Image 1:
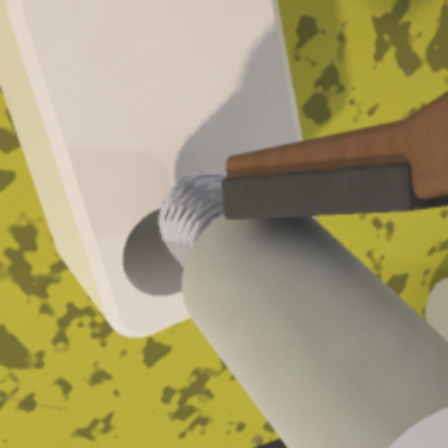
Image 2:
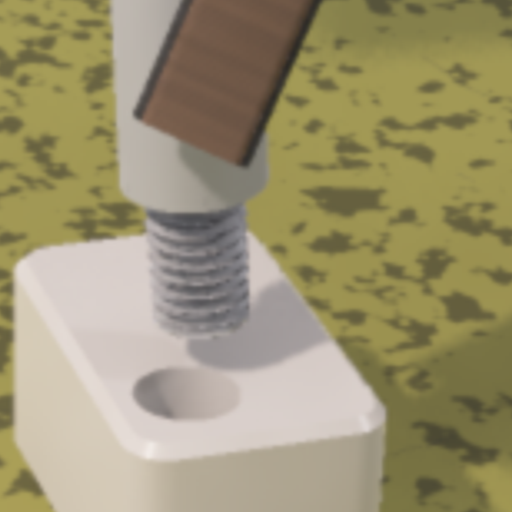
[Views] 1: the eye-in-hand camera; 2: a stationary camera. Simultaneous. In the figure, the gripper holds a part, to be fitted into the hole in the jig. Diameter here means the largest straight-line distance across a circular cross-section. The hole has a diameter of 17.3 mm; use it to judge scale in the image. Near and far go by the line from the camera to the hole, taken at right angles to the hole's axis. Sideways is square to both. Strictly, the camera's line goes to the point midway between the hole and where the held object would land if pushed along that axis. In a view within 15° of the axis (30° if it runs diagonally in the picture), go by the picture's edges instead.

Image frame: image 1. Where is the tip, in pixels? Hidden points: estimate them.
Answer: (202, 213)
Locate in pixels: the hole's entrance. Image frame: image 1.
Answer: (168, 251)
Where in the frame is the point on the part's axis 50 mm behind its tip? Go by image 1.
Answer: (337, 363)
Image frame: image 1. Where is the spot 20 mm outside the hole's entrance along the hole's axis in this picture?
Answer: (216, 301)
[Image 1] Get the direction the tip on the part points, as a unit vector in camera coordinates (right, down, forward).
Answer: [-0.29, -0.43, 0.86]
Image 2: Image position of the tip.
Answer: (201, 316)
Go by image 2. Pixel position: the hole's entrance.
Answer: (187, 393)
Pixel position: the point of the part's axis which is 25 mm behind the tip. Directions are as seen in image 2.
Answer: (193, 170)
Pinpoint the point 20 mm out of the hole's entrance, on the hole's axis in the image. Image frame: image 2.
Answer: (191, 278)
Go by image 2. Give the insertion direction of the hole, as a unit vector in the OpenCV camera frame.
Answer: [-0.03, 0.80, 0.61]
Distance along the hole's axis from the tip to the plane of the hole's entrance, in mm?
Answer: 8.1 mm
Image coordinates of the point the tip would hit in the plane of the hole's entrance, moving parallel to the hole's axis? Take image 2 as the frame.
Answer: (199, 362)
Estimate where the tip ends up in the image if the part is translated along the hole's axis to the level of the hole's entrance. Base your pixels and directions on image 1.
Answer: (183, 196)
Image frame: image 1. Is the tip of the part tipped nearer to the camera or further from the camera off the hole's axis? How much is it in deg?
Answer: Further, 3°
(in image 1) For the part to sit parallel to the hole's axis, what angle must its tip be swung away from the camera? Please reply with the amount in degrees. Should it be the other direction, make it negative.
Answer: -3
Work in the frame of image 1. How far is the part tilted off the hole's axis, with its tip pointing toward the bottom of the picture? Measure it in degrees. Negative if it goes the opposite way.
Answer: -3
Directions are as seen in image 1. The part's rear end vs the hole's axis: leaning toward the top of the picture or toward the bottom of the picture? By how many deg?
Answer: Down, 3°
